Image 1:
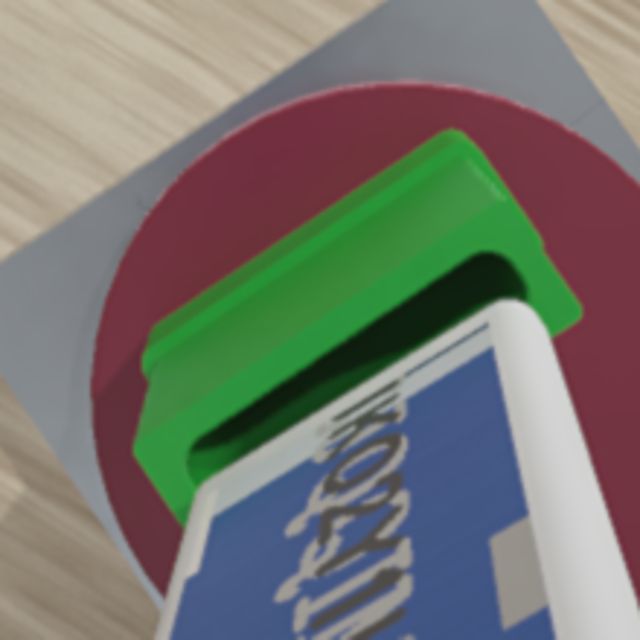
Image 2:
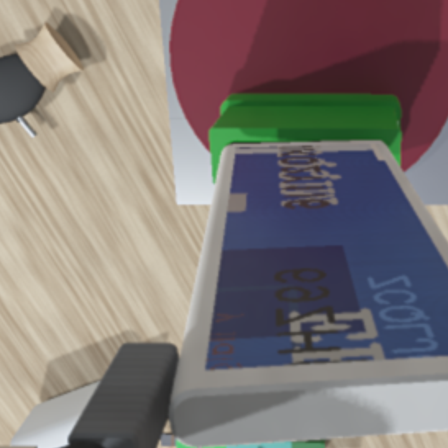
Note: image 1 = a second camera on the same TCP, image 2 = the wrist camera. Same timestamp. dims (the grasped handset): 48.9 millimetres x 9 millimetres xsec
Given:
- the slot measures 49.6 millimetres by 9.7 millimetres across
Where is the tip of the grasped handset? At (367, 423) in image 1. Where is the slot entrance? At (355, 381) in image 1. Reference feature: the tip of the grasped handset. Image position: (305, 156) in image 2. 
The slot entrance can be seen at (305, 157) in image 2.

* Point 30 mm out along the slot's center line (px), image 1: (375, 479)
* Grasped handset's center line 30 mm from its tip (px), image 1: (364, 557)
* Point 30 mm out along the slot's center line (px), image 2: (298, 187)
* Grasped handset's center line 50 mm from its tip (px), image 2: (317, 211)
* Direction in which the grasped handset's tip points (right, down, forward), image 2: [-0.11, -0.36, 0.92]
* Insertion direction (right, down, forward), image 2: [0.00, -0.37, 0.93]
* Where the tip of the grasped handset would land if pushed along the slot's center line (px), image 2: (307, 149)
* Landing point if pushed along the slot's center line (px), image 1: (363, 399)

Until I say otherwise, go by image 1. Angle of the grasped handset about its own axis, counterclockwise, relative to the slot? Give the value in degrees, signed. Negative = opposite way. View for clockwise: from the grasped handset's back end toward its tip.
0.3

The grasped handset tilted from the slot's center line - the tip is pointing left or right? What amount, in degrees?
Right, 5.8°

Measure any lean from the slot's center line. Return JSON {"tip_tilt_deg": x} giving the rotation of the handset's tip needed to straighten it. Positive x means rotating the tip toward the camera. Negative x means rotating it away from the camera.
{"tip_tilt_deg": -3.0}

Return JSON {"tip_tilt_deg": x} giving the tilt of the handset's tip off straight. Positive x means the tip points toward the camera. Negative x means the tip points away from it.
{"tip_tilt_deg": 3.0}

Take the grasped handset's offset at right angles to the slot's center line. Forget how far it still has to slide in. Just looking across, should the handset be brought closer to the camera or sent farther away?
closer

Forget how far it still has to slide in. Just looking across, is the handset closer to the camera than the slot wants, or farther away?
farther away

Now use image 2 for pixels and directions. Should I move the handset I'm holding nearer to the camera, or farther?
I should move it farther.

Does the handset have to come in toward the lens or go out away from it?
out
